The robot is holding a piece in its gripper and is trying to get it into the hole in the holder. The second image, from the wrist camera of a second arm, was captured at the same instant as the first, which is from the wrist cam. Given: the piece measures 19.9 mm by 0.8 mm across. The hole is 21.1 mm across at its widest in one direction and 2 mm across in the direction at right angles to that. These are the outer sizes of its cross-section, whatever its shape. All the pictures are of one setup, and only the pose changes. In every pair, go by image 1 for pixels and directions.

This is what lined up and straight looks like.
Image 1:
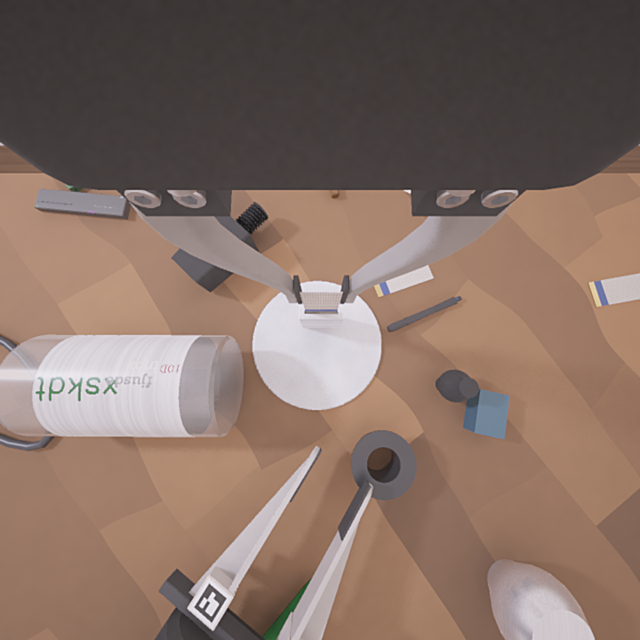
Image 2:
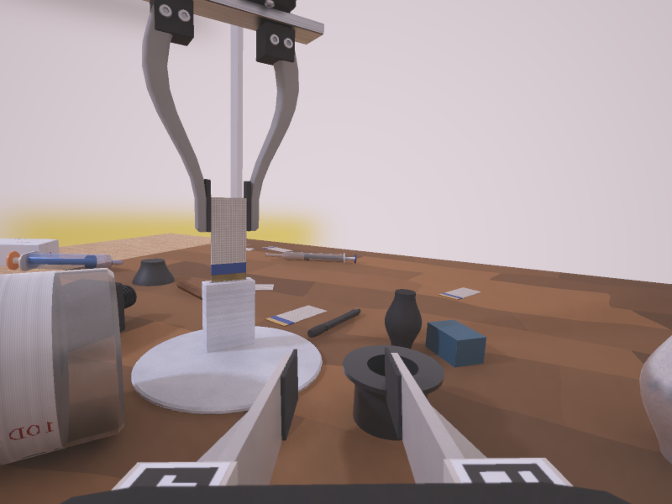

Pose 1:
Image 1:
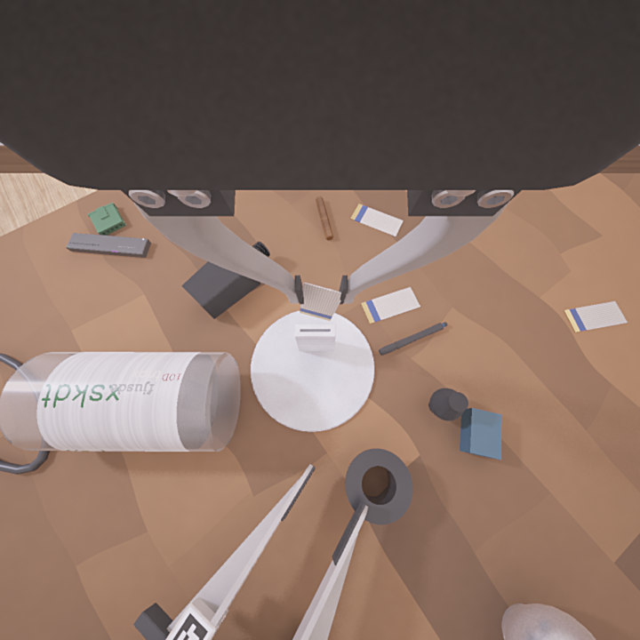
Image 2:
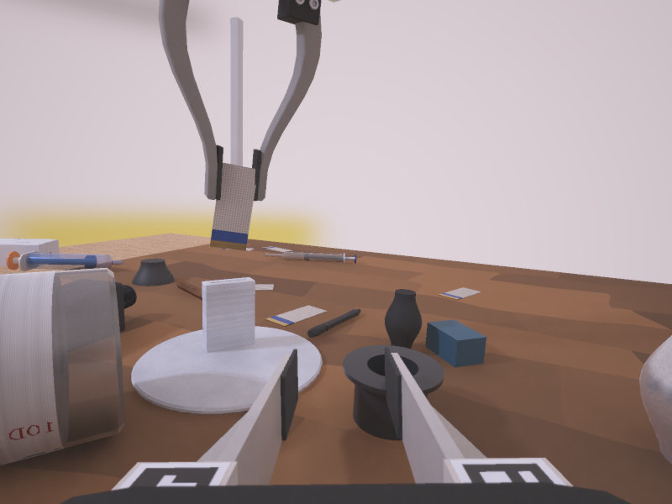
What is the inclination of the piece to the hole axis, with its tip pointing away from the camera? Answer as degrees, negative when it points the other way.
6
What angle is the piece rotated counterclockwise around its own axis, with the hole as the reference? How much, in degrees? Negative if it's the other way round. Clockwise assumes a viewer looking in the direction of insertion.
-13
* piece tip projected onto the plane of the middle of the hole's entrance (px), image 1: [315, 326]

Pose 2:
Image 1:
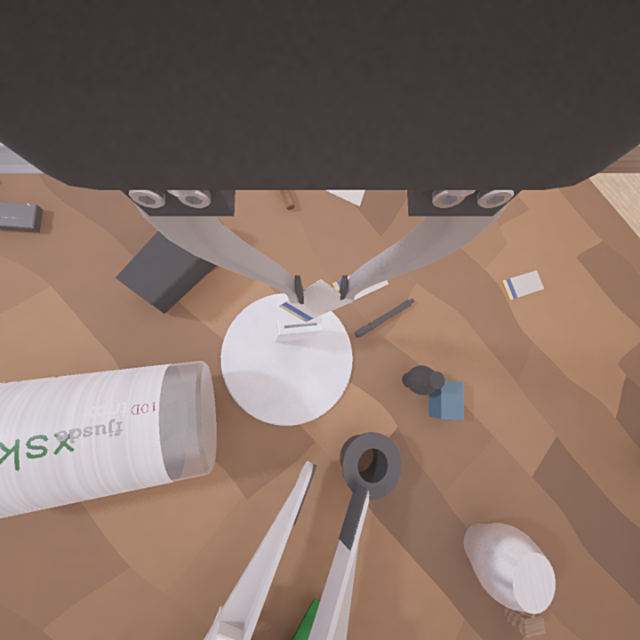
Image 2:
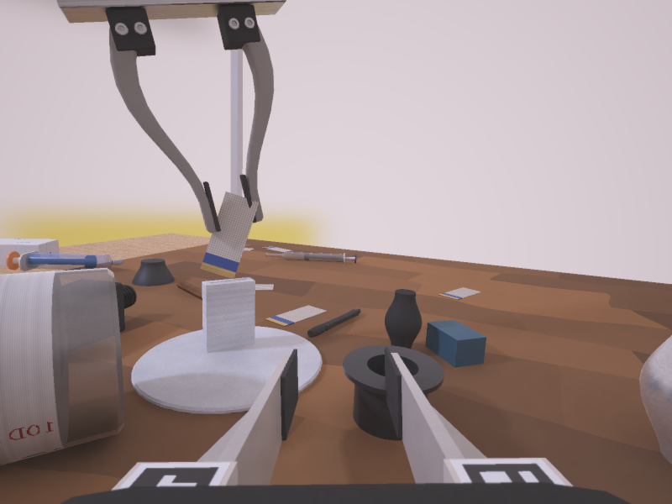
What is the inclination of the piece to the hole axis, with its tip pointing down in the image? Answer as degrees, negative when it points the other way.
3
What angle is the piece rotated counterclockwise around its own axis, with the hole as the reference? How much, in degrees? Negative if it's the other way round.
-30
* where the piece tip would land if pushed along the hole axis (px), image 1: [292, 315]

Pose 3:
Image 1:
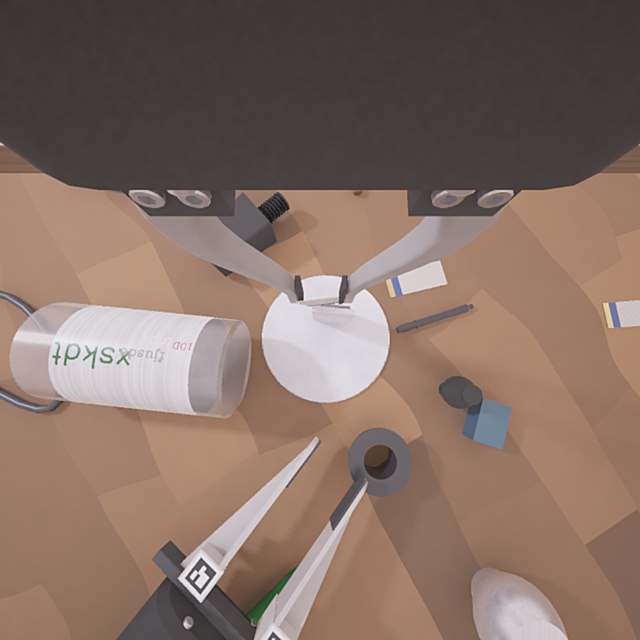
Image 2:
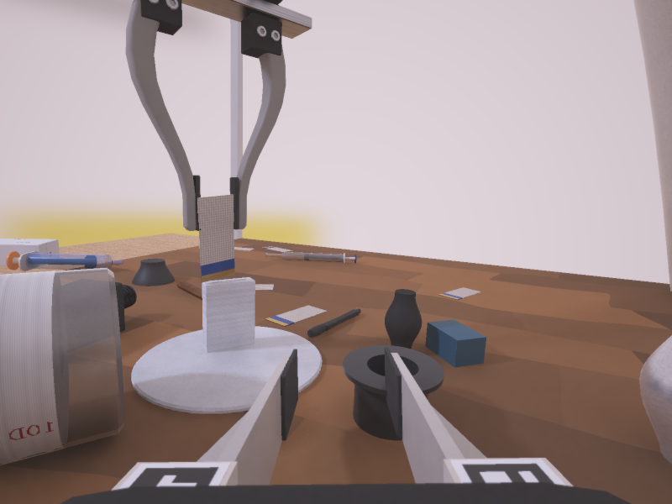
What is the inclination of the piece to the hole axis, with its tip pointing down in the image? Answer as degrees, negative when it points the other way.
-10
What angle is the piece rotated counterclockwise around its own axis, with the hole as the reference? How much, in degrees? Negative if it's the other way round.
12
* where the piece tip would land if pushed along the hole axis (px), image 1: [324, 305]

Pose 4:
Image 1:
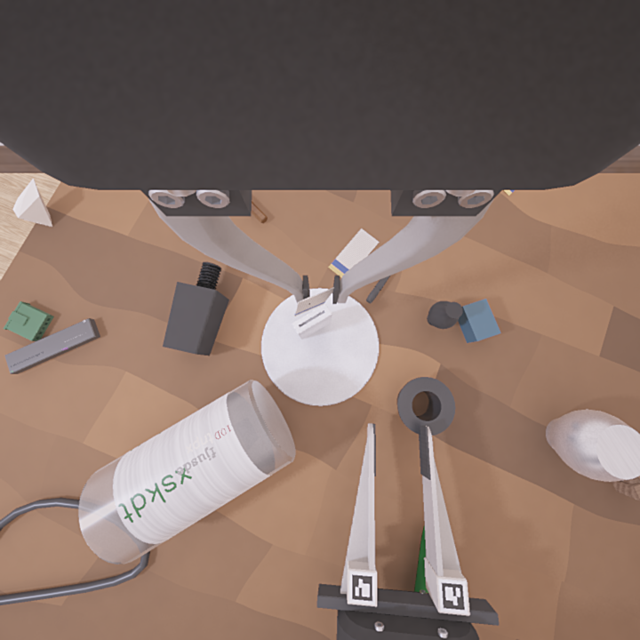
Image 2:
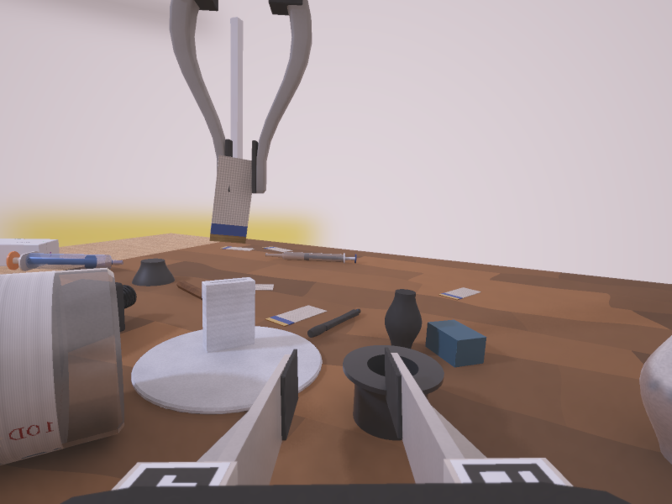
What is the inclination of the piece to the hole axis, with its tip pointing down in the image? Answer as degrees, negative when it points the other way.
-3
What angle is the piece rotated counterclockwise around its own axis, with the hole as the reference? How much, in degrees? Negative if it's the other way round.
-7
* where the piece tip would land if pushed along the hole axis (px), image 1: [310, 316]

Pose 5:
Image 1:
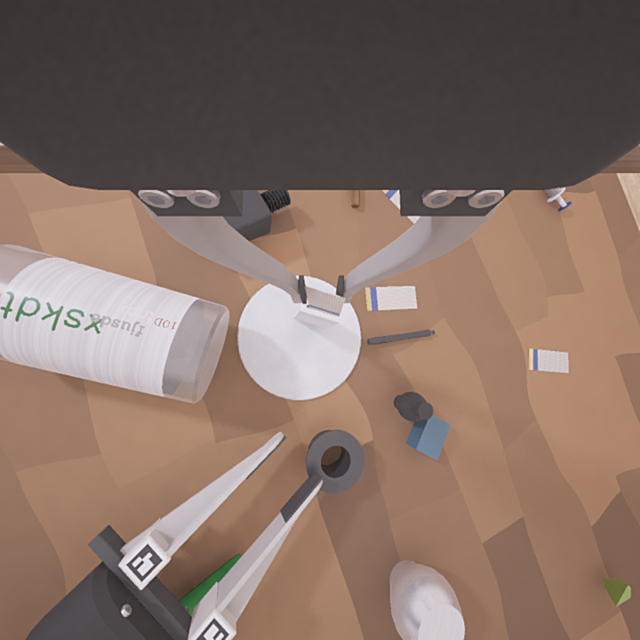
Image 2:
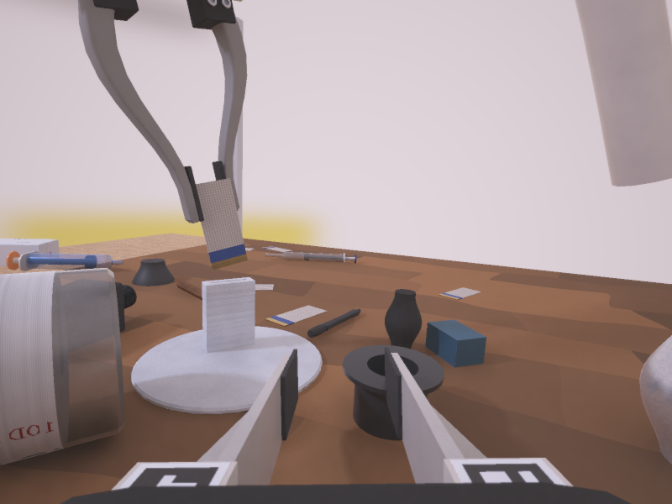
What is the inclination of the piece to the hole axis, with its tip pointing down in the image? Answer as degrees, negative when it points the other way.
3
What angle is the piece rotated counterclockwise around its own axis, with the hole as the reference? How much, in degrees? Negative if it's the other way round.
-3
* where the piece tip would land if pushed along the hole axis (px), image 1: [321, 314]
